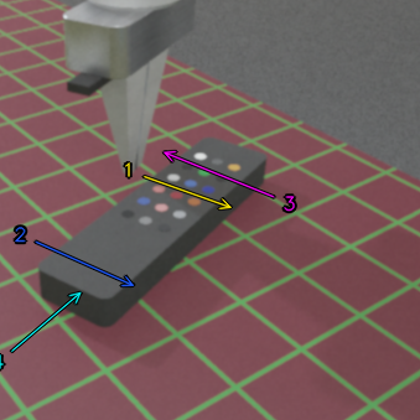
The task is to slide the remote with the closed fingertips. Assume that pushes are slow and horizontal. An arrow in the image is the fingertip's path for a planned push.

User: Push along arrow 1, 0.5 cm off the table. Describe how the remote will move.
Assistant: It slides, and turns clockwise by about 30° (seen from above).
